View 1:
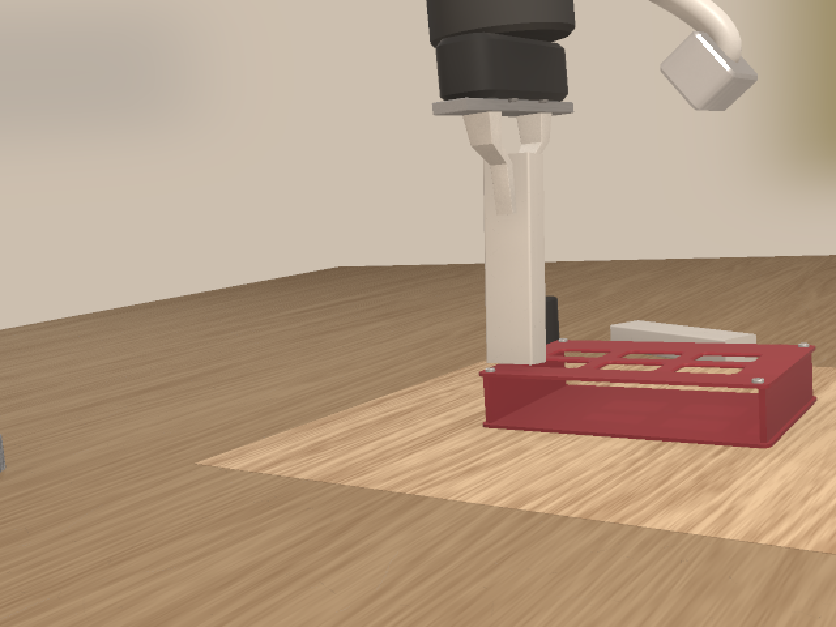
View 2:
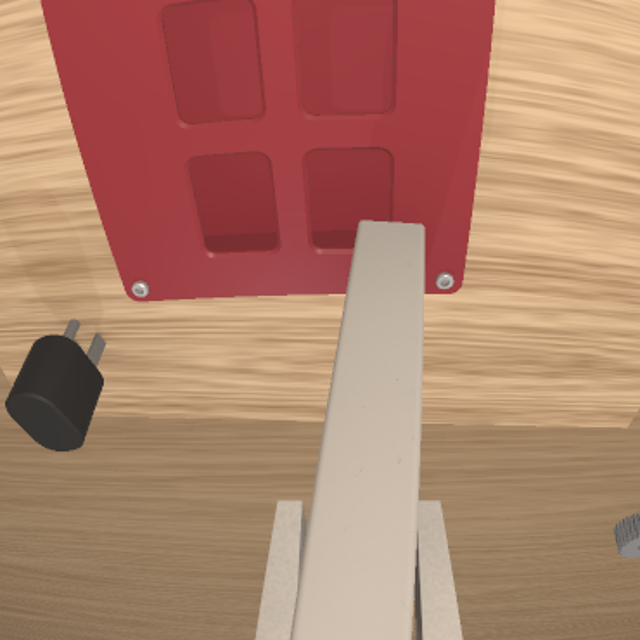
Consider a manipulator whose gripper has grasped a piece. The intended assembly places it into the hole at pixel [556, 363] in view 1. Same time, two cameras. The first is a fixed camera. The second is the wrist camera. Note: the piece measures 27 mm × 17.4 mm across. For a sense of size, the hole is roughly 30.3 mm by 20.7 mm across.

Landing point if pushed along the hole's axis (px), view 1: [516, 365]
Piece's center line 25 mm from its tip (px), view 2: [384, 323]
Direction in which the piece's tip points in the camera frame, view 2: [0.09, -0.78, 0.62]
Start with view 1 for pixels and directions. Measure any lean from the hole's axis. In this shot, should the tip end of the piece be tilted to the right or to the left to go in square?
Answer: It should be tilted to the right.
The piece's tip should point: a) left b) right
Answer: b
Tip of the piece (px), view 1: [516, 362]
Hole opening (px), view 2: [349, 203]
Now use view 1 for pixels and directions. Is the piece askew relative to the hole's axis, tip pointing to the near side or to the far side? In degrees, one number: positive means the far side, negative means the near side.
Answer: -5
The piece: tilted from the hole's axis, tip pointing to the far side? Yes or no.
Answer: No
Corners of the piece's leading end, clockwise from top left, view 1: [485, 362], [501, 359], [547, 361], [531, 364]
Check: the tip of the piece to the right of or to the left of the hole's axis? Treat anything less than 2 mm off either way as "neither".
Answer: Left
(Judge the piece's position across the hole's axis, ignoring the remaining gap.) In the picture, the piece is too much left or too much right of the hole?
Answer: Too much left
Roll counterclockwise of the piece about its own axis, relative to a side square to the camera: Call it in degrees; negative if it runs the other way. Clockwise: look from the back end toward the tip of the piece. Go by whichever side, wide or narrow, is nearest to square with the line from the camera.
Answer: -28
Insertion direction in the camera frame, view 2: [0.00, -0.78, 0.62]
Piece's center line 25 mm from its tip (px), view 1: [515, 314]
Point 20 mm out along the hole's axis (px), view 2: [347, 246]
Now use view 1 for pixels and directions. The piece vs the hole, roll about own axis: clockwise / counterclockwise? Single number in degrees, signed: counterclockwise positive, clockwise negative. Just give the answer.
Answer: -1
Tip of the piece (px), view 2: [389, 263]
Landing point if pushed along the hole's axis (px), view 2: [389, 259]
